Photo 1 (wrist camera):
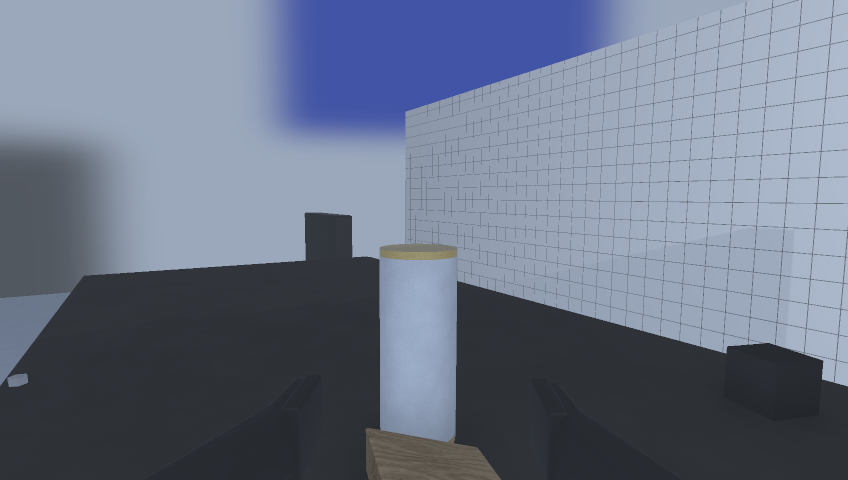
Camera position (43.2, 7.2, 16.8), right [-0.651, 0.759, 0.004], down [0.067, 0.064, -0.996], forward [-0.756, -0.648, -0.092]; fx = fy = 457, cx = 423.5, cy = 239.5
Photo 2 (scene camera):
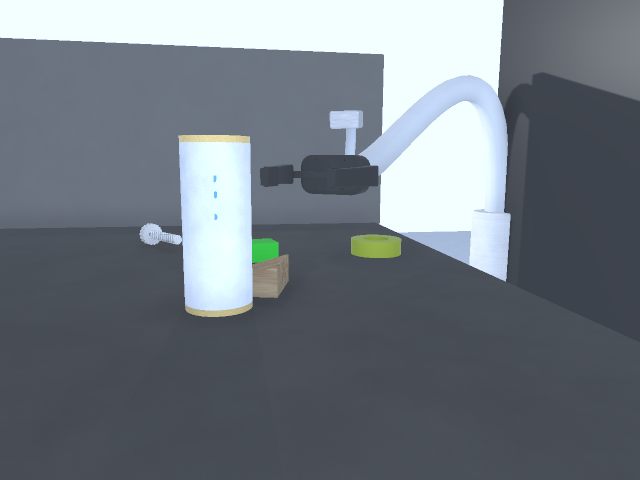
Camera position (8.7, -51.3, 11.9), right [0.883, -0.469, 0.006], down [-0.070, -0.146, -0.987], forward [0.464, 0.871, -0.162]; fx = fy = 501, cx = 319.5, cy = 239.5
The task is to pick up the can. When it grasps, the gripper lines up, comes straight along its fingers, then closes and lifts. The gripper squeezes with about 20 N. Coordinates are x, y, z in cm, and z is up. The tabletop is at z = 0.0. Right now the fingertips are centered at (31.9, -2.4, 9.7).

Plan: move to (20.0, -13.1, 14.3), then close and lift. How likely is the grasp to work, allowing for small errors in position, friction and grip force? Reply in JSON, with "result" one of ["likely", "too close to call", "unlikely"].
{"result": "too close to call"}

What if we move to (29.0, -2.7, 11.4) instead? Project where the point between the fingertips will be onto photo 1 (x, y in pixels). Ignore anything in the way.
(466, 338)

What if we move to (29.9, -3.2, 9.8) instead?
(443, 381)

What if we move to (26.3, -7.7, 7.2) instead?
(416, 386)

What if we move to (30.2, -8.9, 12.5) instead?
(338, 292)
